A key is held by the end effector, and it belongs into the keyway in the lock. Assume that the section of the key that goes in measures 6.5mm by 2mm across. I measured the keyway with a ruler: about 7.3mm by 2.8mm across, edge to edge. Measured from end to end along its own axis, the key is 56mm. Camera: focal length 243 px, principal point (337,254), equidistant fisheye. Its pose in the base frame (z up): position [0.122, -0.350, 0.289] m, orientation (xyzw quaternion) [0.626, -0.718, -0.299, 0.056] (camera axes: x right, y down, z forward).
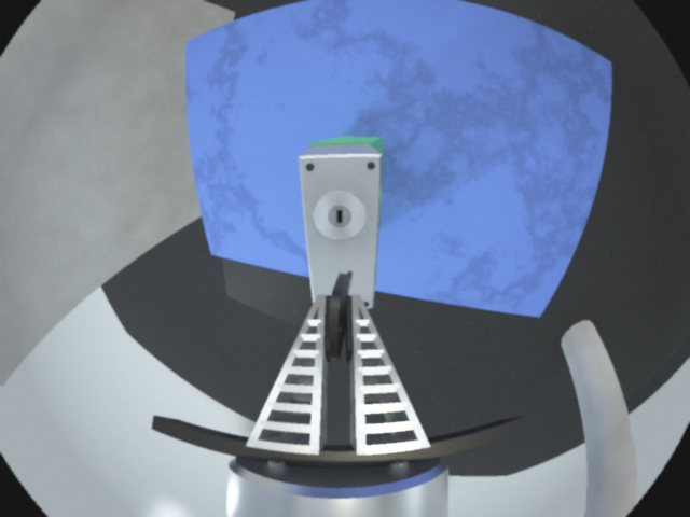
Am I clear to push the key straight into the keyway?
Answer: No. Swing the key's tail end 7° right and 14° away from the camera, pivoting on its tip. Shift the key 5 mm left and 28 mm towards the camera. Then push it straight in.
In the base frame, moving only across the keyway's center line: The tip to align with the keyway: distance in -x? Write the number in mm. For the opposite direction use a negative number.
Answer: -28
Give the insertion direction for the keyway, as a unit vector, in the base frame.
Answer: [0.05, 0.28, -0.96]
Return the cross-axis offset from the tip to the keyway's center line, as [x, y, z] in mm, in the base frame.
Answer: [27.9, -0.3, 1.5]
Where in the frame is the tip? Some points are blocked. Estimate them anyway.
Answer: (350,273)
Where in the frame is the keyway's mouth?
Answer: (339,216)
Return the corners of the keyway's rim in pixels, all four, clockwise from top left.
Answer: (336,210), (342,210), (342,223), (337,223)
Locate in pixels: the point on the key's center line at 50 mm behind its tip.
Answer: (336,328)
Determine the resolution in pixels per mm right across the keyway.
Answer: 1.9
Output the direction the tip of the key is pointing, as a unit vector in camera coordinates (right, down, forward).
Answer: [0.15, -0.30, 0.94]
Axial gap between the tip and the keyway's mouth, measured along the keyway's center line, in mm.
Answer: 12 mm
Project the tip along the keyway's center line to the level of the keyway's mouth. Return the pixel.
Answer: (349,261)
